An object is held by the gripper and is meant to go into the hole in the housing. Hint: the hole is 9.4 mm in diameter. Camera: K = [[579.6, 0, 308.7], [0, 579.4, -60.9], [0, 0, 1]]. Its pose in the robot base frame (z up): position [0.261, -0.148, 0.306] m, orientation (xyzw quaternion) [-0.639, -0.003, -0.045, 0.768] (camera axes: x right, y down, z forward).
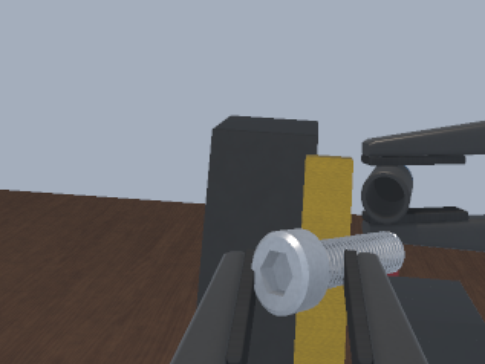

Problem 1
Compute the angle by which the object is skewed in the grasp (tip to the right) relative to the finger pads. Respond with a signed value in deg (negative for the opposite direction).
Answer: +38
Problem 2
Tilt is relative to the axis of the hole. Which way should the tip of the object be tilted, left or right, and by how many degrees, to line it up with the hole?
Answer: Left, 25 degrees
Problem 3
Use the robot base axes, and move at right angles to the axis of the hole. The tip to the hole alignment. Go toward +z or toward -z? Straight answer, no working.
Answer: +z
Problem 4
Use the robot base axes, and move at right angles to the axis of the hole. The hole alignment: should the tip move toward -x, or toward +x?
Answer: -x
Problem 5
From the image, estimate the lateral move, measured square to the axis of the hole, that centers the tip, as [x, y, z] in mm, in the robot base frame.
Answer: [-2.1, 1.0, 8.1]
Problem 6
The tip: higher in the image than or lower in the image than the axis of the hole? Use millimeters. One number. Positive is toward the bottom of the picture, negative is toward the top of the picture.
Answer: +8.2
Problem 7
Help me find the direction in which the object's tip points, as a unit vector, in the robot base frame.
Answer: [0.66, 0.74, -0.13]
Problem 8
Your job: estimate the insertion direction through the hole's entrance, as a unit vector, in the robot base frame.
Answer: [0.27, 0.96, -0.05]
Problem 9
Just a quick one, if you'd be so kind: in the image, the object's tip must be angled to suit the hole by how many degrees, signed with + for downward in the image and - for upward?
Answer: -6°
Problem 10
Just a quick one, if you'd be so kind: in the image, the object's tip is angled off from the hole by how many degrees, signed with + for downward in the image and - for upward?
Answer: +6°
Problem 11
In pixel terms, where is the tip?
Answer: [388, 251]
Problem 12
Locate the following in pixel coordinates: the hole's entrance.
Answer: [385, 197]
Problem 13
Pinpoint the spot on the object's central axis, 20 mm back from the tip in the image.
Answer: [335, 261]
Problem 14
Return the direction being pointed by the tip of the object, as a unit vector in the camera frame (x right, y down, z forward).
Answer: [0.60, 0.30, 0.74]
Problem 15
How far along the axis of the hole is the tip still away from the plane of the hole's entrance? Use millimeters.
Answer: Unclear when looking along the axis: about 10 to 27 mm. A side view would settle it.
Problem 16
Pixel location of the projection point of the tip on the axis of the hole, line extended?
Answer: [379, 209]
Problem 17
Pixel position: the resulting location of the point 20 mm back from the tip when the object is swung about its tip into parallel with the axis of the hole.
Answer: [381, 281]
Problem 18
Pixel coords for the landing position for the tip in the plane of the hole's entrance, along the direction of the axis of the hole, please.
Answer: [393, 235]
